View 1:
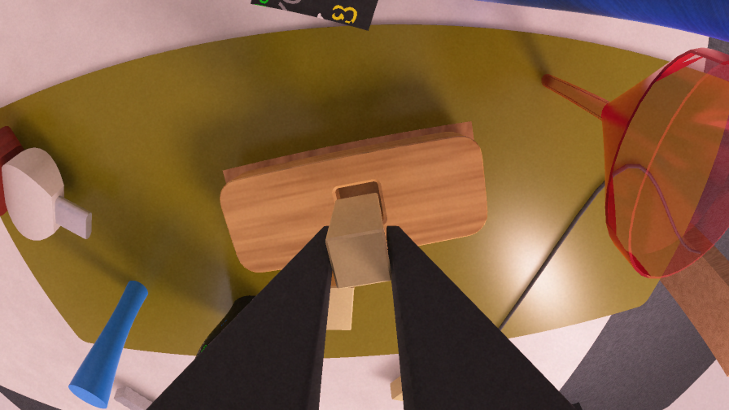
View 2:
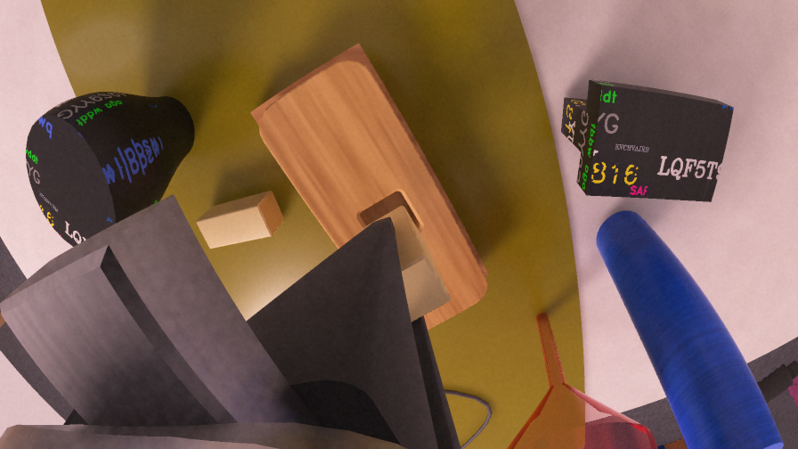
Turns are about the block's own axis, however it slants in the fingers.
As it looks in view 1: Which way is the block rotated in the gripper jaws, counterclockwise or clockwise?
Counterclockwise
